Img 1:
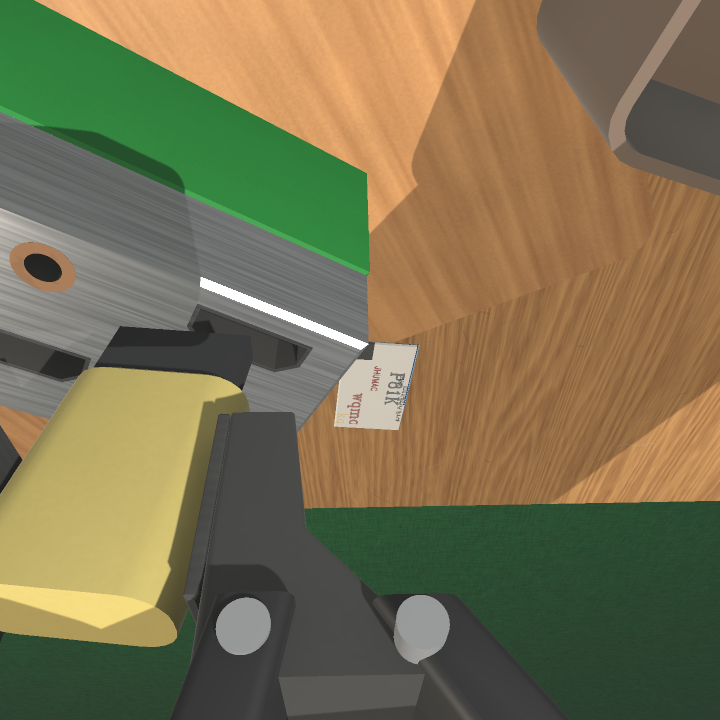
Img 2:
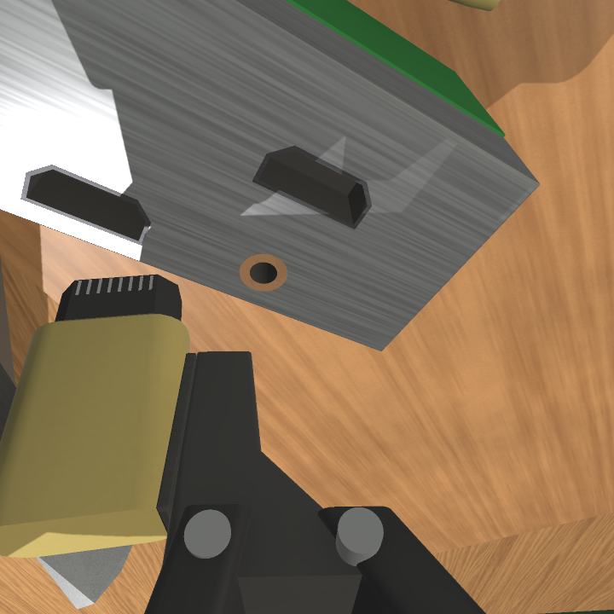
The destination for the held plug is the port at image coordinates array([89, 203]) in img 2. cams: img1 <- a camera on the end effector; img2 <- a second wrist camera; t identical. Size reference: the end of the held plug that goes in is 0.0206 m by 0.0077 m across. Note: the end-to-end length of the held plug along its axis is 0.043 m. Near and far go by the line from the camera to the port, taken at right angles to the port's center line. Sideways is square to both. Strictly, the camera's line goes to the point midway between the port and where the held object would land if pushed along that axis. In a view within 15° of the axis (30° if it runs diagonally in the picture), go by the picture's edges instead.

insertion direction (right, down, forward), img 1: [-0.01, -0.72, 0.69]
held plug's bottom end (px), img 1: [189, 348]
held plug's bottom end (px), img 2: [122, 291]
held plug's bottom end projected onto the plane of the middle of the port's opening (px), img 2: [136, 250]

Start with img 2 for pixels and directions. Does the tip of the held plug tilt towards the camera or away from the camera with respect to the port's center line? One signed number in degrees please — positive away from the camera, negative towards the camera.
-1

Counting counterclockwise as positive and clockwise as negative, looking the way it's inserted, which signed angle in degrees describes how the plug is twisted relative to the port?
28°

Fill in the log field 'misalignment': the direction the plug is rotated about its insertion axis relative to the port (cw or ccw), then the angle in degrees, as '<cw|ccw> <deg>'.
ccw 28

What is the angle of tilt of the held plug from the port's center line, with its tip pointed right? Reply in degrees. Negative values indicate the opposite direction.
-7

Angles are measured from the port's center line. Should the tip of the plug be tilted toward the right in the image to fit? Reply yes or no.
yes
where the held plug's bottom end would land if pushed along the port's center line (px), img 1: [203, 297]

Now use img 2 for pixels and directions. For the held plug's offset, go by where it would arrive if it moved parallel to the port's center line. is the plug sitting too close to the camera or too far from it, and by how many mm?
too far from the camera, 6.1 mm

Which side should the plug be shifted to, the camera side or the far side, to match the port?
The camera side, 6.1 mm.
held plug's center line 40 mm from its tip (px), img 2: [87, 508]
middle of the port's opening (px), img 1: [247, 343]

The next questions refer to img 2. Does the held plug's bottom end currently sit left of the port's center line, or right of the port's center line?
right

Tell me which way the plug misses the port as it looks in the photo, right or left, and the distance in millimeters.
Right, 11.1 millimeters
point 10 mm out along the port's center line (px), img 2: [73, 233]
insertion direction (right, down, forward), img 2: [-0.04, -0.68, 0.74]
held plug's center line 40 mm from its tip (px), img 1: [76, 585]
